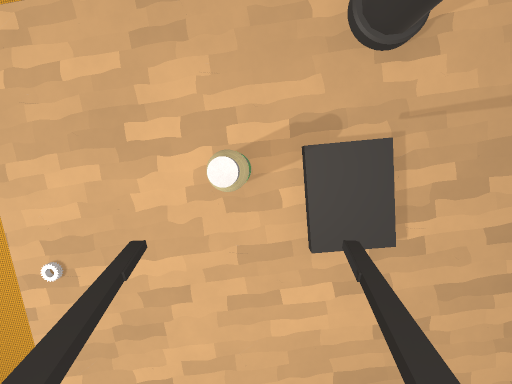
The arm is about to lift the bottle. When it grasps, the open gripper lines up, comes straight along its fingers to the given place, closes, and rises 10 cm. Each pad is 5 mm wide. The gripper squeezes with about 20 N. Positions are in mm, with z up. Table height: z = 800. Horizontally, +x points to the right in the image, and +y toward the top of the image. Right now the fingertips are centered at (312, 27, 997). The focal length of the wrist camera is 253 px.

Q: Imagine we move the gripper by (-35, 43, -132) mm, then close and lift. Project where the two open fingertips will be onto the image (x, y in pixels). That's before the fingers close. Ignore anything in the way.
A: (168, 164) and (270, 163)

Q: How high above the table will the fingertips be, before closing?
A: 66 mm

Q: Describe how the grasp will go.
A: It's held firmly, and lifts cleanly.
